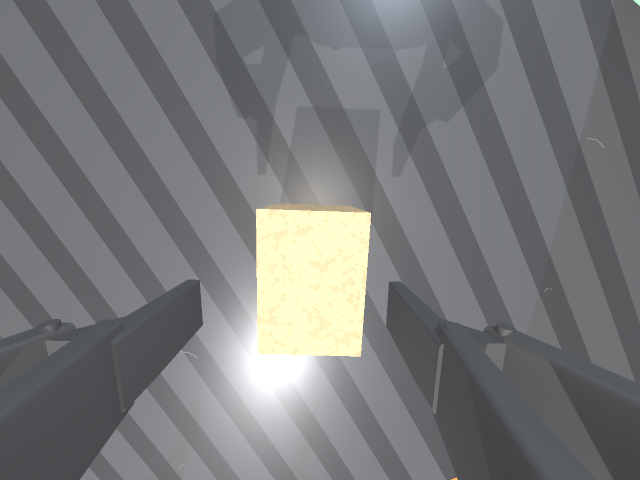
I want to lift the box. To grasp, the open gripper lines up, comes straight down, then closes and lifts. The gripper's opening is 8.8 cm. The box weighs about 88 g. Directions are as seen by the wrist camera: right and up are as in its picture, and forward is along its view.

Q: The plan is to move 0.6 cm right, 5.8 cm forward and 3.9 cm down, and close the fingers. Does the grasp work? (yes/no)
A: no

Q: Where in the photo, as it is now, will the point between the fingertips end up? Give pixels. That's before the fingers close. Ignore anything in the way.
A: (311, 338)

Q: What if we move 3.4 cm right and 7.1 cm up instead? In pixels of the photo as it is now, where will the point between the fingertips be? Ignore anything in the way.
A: (367, 154)

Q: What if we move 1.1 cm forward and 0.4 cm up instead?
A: (297, 290)
